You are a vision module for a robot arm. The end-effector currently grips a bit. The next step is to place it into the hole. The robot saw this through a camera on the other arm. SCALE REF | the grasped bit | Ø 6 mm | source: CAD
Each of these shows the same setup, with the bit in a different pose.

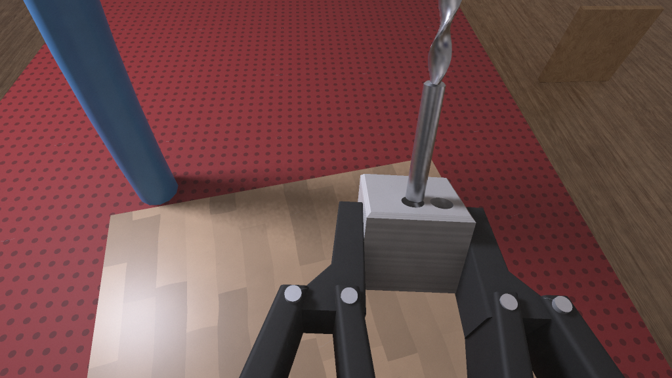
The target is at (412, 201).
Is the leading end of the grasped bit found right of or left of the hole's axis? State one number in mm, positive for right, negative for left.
0.3
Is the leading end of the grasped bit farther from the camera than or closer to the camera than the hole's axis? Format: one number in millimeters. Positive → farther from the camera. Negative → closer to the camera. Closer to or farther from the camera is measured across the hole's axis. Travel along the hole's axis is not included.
1.7

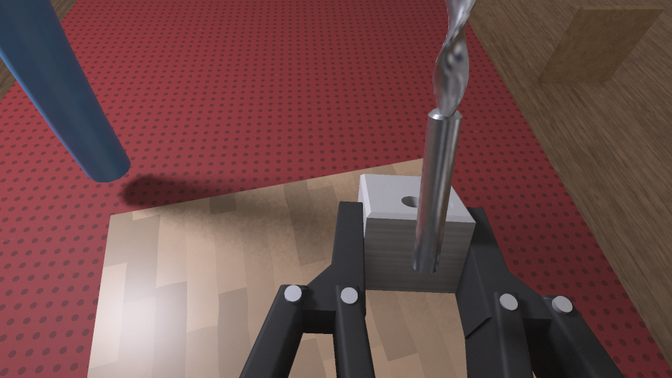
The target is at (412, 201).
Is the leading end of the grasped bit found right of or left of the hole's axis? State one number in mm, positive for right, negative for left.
6.3
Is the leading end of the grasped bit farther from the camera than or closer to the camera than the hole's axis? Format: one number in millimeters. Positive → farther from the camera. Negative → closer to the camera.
-33.2

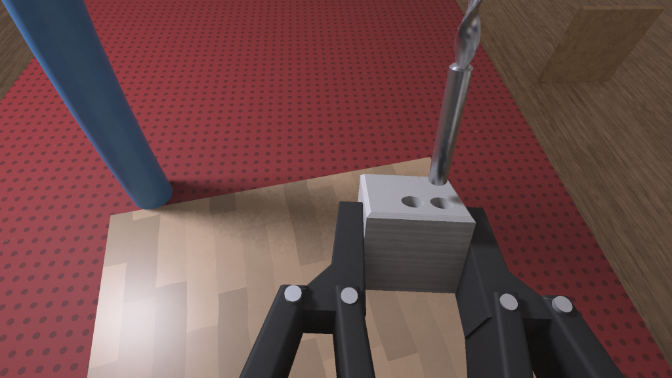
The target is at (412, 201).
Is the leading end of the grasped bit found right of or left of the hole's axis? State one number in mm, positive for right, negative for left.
6.3
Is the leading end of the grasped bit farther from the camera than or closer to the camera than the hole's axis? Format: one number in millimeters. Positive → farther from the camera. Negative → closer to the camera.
5.4

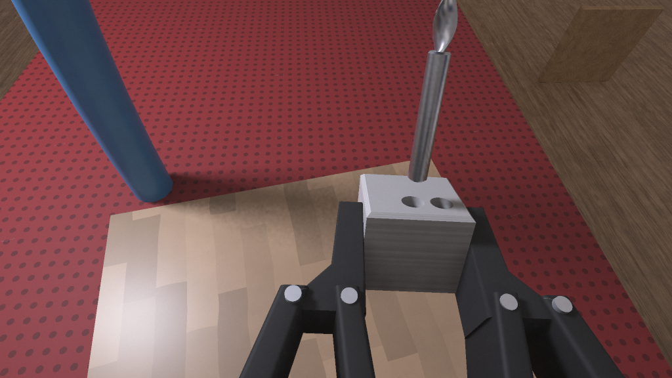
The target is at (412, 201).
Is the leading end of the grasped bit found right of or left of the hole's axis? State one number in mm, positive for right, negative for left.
0.0
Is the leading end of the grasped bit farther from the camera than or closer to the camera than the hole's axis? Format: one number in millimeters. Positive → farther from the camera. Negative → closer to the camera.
0.0

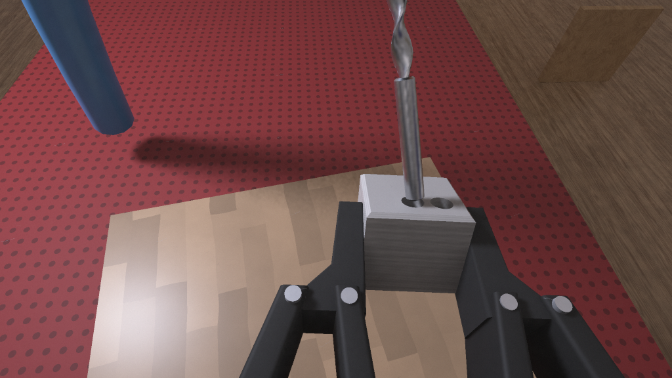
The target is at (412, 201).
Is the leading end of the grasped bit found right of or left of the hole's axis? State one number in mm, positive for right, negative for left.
0.5
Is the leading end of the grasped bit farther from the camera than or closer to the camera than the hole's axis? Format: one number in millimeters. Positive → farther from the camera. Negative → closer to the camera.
-0.1

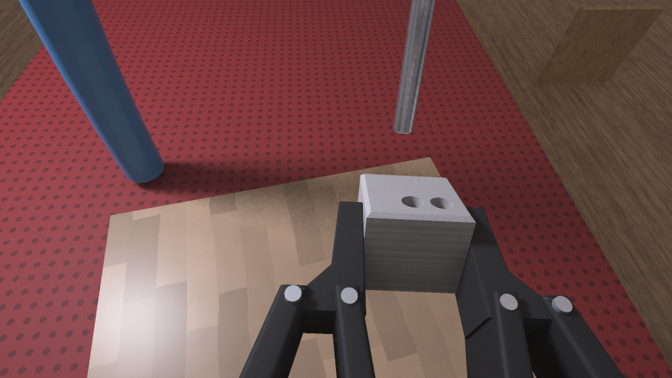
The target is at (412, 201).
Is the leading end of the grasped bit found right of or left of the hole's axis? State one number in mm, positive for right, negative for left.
-6.6
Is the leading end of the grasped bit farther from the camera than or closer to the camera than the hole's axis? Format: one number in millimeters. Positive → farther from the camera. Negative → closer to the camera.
1.4

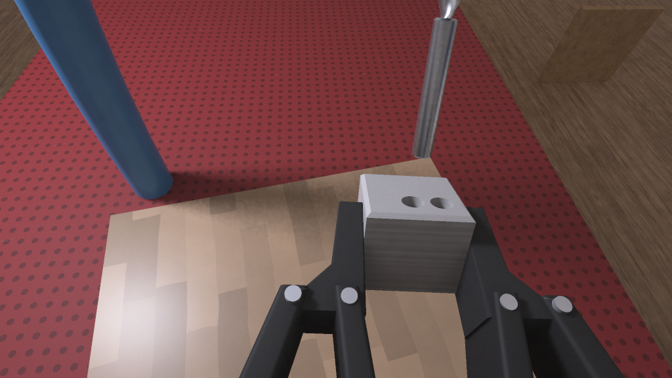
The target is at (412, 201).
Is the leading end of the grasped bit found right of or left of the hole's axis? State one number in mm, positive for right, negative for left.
0.0
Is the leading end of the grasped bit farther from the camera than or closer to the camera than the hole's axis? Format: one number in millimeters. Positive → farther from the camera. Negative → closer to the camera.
0.0

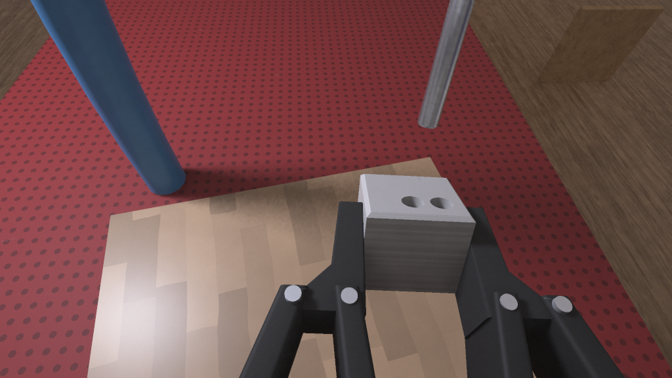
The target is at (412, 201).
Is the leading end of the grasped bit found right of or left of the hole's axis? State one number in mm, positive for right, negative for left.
0.1
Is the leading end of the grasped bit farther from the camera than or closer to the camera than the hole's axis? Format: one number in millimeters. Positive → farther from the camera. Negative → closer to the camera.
-0.1
